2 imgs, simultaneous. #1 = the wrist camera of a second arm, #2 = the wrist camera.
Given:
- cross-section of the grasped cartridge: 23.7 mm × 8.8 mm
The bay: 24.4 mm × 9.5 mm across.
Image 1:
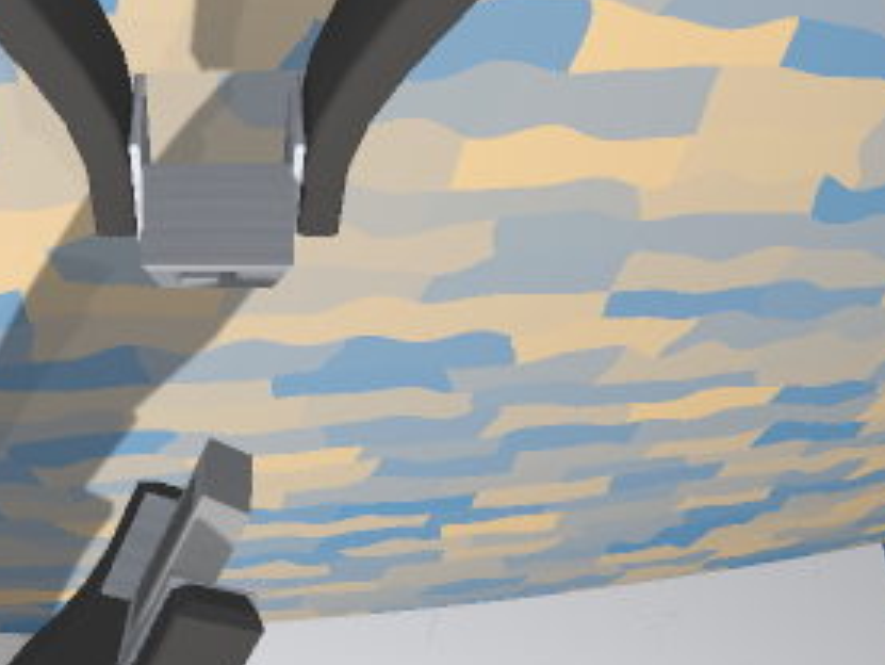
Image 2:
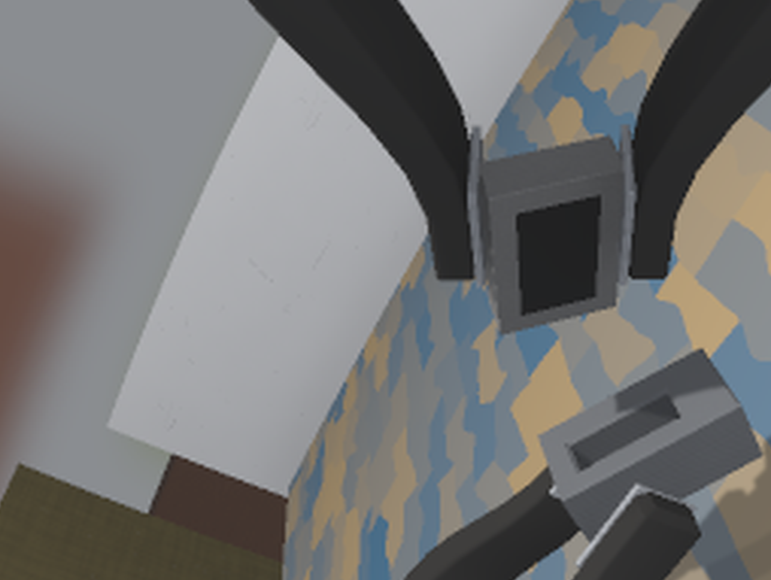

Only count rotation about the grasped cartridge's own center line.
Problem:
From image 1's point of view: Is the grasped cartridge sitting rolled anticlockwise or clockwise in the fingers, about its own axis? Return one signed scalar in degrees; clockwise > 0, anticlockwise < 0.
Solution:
17
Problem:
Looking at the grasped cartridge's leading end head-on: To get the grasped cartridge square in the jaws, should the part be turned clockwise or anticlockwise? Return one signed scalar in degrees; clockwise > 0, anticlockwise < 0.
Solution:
-17
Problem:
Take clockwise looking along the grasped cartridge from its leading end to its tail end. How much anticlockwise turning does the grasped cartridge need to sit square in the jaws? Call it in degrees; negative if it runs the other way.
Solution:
17
